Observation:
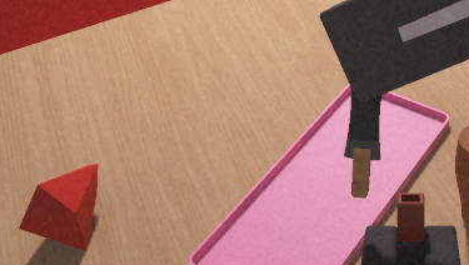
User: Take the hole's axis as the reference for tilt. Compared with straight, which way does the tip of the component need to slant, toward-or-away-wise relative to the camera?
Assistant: Away from the camera
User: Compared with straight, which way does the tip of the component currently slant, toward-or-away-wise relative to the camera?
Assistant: Toward the camera
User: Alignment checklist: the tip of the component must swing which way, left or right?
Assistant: right
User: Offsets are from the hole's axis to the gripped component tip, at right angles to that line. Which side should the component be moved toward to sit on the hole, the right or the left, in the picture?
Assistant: right
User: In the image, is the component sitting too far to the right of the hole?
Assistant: No
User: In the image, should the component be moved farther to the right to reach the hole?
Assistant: Yes
